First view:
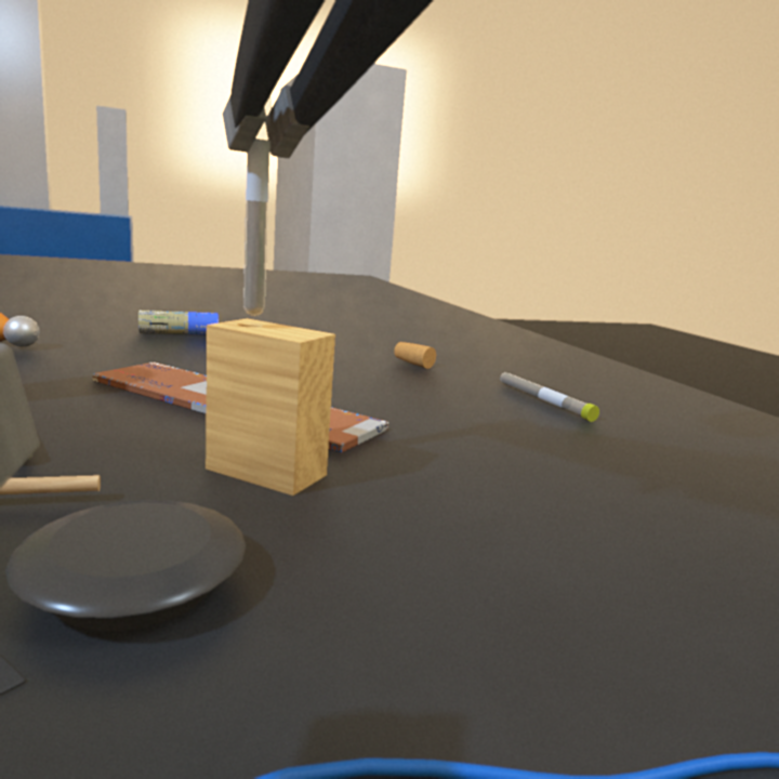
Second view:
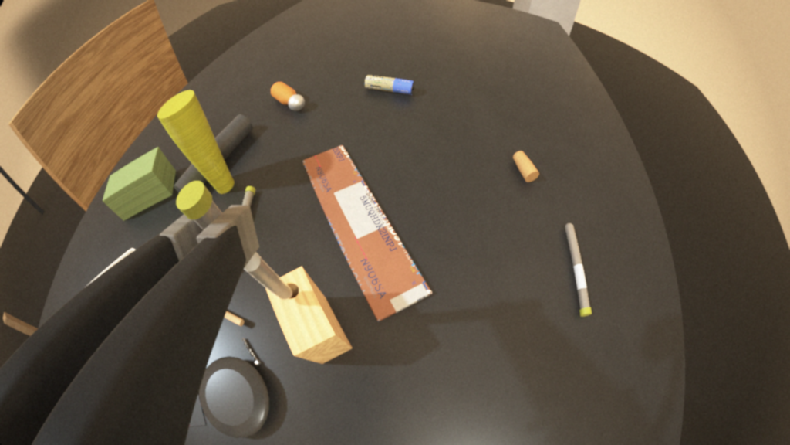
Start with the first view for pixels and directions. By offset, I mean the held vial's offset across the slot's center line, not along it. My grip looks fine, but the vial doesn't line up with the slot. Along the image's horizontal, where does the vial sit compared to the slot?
To the right of it.

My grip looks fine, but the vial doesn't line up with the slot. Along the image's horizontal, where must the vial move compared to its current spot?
To the left of it.

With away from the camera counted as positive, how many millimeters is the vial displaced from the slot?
-4.6 mm

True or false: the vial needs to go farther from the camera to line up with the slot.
True
